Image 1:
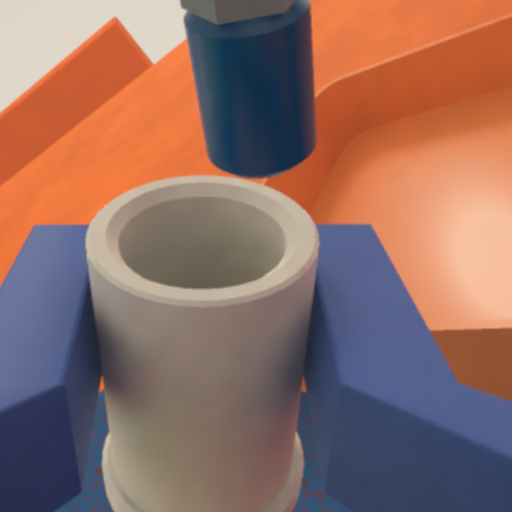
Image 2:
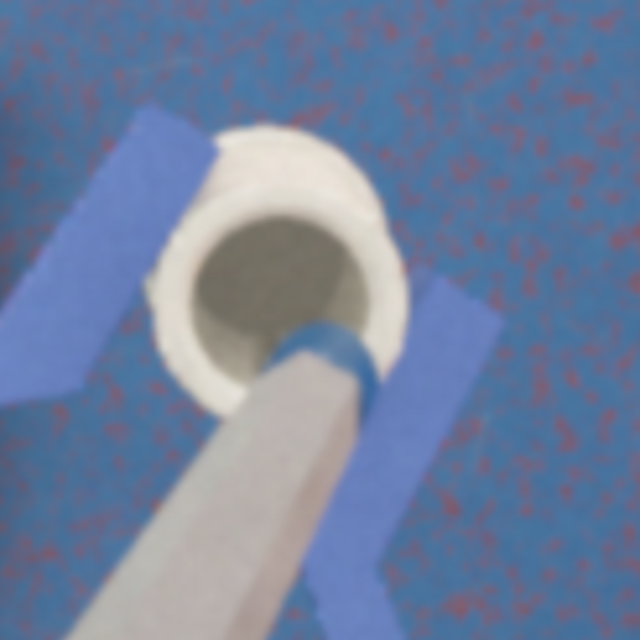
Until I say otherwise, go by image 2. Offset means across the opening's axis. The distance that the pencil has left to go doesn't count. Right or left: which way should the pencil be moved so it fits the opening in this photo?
left
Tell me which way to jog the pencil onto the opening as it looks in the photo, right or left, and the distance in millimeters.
Left, 3.6 millimeters
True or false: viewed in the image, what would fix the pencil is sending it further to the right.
False
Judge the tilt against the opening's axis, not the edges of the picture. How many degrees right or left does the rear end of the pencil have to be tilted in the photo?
10.5° right.
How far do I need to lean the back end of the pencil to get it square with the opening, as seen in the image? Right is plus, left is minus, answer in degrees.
10.5°
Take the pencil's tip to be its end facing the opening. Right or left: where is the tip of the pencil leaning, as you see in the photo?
right
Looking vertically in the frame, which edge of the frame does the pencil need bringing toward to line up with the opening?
The top edge
